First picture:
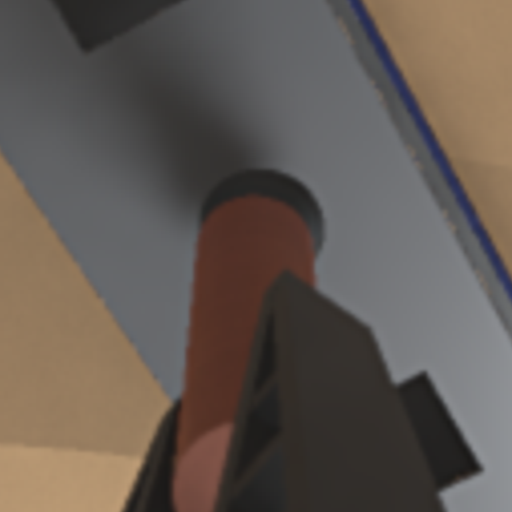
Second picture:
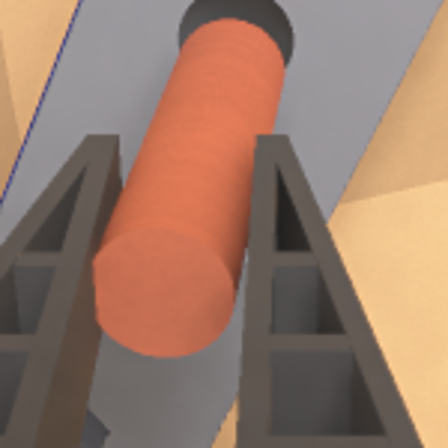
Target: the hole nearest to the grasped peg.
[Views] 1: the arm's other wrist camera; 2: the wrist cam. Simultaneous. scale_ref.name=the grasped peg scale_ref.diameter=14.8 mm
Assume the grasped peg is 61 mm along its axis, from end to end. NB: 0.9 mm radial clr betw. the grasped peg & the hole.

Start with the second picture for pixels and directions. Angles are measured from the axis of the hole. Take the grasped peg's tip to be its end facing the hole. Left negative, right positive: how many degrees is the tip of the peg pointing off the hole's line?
2°
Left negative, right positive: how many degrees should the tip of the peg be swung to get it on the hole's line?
-2°
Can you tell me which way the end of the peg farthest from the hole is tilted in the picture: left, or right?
Left
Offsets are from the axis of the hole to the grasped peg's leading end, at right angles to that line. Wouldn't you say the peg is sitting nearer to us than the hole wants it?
No
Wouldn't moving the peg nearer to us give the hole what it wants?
Yes
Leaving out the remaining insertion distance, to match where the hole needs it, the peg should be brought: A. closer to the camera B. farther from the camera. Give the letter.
A
